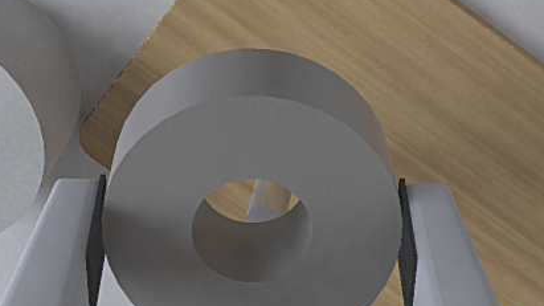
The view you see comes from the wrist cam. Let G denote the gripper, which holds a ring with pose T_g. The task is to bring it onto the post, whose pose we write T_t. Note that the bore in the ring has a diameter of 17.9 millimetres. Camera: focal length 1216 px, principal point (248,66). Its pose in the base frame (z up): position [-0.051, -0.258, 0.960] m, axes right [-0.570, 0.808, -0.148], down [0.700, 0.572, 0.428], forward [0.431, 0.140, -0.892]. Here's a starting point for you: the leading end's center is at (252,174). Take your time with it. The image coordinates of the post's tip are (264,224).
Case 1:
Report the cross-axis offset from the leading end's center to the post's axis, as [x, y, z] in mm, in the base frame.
[14.4, 10.5, 0.0]
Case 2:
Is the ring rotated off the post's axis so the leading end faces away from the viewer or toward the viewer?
Away
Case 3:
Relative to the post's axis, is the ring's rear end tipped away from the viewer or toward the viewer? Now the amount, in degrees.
Toward, 4°
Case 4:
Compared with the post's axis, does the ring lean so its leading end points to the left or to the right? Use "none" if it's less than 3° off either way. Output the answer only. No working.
Left
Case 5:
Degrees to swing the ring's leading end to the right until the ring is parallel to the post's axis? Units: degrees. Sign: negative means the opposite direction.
7
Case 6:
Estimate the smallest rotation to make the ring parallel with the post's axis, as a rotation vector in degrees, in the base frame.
[6, 6, 0]
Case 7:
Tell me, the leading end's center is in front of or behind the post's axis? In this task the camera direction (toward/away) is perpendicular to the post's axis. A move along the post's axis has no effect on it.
In front
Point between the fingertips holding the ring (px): (252,204)
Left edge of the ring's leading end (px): (116,146)
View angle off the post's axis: 34°
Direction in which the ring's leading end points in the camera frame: [0.01, -0.40, 0.91]
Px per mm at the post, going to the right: 5.6
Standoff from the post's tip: 13.0 mm
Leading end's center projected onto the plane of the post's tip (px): (263,136)
